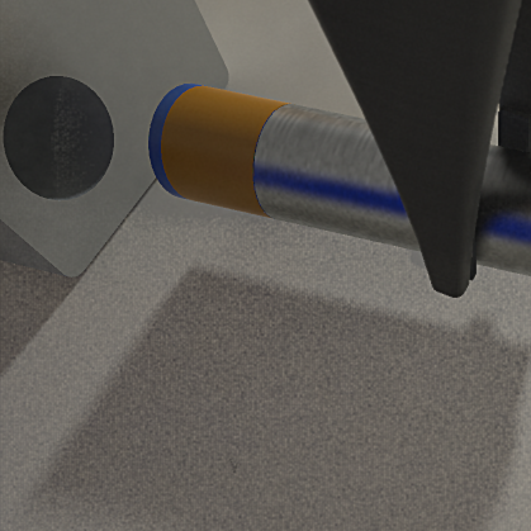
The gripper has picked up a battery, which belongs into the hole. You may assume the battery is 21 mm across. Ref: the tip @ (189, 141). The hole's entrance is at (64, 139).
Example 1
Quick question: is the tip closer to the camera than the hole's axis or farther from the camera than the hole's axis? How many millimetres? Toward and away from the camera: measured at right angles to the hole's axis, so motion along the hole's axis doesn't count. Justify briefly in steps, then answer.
Tip at (189, 141), hole at (64, 139)
Gap along the axis ≈ 19.1 mm
Pushed straight in, it lands at (96, 121)
Its miss has a component of 29.6 px farther from the camera
Scale that way ≈ 4.81 px/mm
Offset = 29.6 / 4.81 = 6.2 mm
Answer: farther, 6.2 mm
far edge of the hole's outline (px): (113, 149)
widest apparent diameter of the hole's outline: 124 px
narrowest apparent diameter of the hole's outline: 110 px
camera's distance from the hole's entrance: 13.9 cm
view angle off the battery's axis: 53°
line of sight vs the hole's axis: 45°
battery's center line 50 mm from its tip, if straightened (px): (448, 197)
